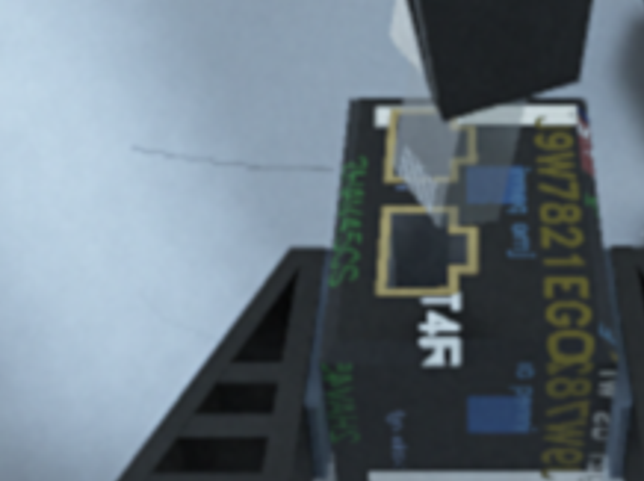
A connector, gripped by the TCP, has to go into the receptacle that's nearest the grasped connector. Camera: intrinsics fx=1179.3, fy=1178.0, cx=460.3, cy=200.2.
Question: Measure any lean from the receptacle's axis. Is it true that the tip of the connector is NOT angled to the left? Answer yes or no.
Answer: no
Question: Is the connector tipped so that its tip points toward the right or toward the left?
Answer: Its tip points toward the left.
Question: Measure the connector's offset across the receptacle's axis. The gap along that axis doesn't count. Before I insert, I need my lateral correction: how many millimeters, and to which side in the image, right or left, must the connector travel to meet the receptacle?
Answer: 2.8 mm, left
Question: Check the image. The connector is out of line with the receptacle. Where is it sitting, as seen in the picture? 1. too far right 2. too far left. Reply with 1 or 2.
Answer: 1
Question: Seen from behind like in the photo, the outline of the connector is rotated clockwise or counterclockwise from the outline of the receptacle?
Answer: counterclockwise
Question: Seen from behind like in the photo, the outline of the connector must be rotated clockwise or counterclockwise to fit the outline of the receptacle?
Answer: clockwise
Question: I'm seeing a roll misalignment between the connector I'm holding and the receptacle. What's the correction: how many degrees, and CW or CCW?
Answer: 25.5° CW
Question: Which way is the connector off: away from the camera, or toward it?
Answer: toward
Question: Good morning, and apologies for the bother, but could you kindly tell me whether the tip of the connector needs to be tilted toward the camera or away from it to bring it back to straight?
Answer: Away
